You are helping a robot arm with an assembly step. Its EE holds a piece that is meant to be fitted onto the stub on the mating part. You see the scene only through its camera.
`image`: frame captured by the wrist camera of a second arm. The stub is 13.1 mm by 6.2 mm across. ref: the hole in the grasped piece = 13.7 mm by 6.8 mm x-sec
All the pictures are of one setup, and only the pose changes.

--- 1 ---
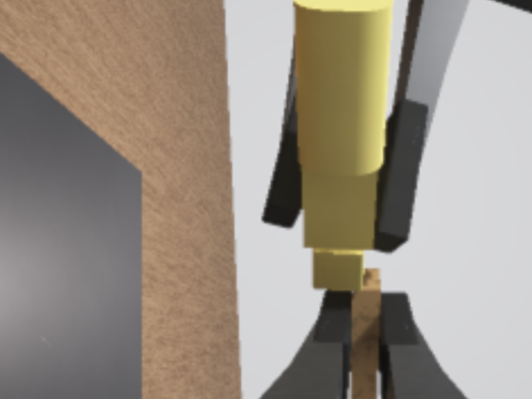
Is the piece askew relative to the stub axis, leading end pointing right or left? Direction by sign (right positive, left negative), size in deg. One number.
-1
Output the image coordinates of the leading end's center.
[339, 264]
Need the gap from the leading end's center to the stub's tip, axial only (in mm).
3.3

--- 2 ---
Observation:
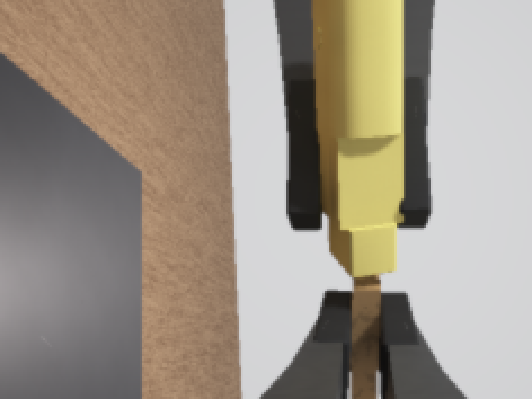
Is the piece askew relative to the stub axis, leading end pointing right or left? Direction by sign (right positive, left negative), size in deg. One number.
2
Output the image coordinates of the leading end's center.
[361, 261]
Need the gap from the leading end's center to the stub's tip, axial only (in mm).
3.3

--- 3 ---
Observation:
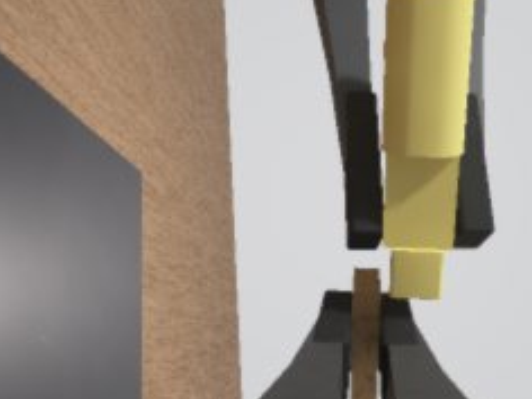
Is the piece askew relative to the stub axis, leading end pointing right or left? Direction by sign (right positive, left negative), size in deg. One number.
0
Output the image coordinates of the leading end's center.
[414, 281]
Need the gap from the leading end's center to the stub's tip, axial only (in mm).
1.0

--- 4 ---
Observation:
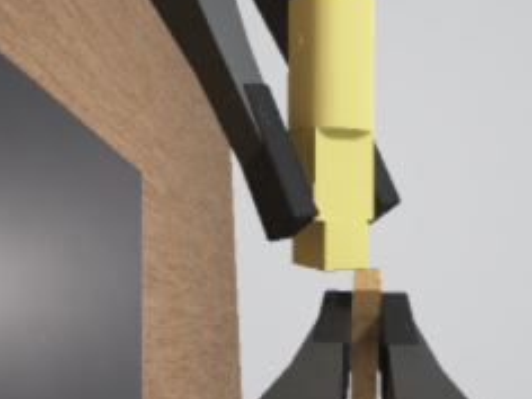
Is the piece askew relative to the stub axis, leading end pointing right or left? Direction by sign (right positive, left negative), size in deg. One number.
1
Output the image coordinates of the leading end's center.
[328, 266]
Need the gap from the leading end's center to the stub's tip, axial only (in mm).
2.6

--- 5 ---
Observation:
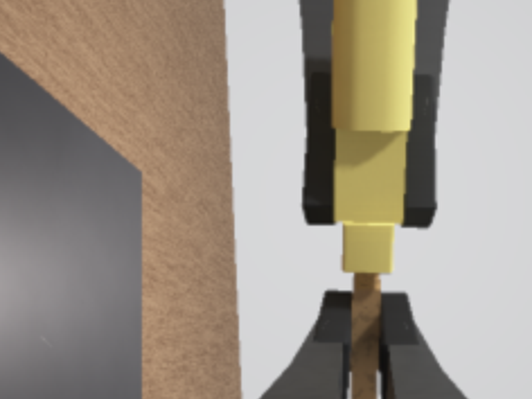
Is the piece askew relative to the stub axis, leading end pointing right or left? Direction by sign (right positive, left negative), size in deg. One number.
0
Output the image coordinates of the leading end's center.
[367, 259]
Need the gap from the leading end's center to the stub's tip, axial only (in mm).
4.7

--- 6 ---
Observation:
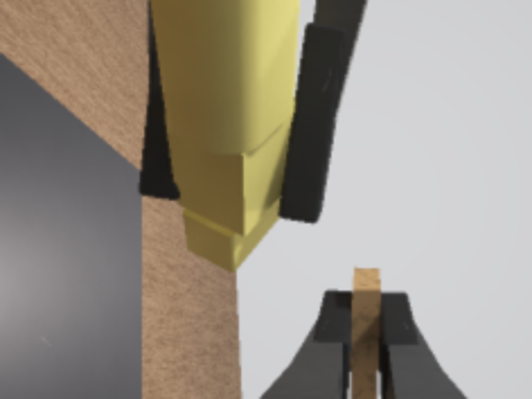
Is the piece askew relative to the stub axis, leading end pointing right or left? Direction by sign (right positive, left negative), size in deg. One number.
-4
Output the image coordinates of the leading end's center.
[236, 231]
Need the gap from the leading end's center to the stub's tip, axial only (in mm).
15.3

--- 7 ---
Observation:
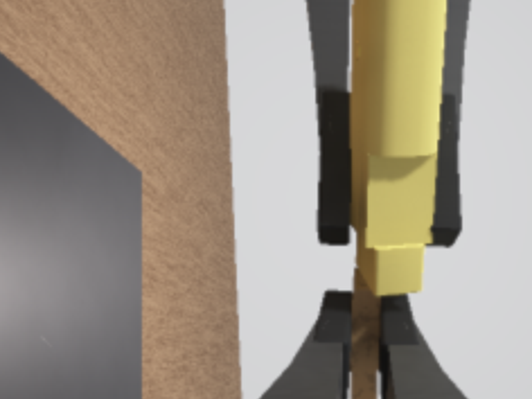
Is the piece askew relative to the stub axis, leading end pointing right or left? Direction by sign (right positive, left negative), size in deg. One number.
0
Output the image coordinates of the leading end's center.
[387, 277]
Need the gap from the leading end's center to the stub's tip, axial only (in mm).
0.6

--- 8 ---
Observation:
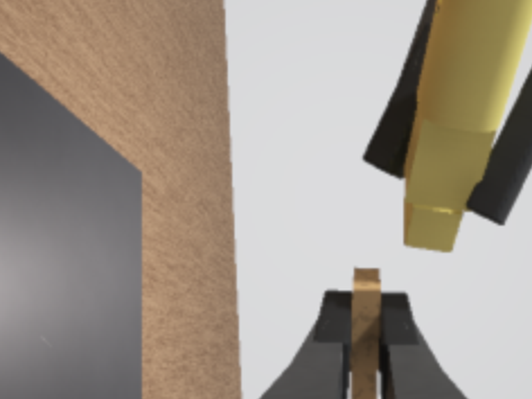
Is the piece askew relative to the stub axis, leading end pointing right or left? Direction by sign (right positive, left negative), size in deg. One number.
-8
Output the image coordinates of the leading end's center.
[426, 226]
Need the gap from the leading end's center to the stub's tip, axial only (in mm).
11.4
